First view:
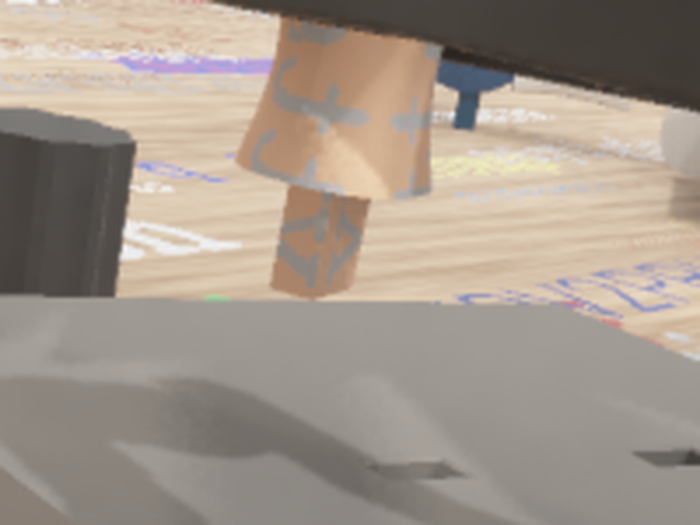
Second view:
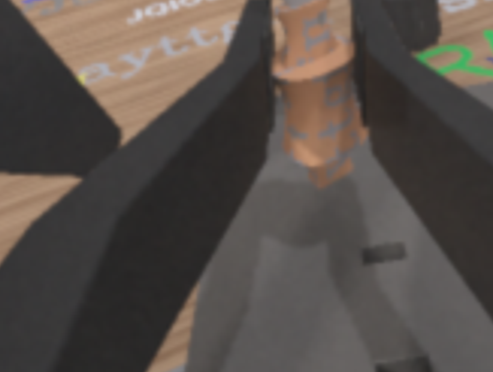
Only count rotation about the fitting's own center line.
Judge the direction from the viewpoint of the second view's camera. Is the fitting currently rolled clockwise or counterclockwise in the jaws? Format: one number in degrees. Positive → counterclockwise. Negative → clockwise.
30
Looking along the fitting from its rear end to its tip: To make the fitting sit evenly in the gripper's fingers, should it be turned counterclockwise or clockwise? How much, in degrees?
Clockwise, 30 degrees
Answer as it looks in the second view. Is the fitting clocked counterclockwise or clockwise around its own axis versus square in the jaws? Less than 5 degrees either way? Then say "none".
Counterclockwise
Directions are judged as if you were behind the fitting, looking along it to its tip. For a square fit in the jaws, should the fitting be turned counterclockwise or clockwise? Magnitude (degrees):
Clockwise, 30 degrees
